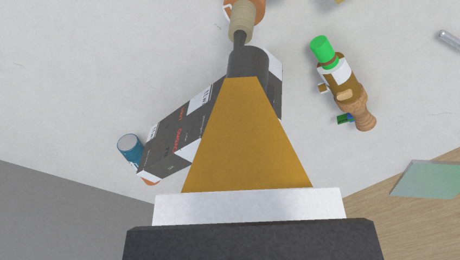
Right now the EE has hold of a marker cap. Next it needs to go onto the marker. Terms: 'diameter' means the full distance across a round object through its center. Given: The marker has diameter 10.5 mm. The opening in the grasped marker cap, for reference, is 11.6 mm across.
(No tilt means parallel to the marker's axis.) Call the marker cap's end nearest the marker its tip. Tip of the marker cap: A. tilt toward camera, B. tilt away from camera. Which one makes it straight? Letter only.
B

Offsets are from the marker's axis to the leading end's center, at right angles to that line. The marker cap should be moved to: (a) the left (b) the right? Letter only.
a

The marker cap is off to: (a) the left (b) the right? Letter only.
b
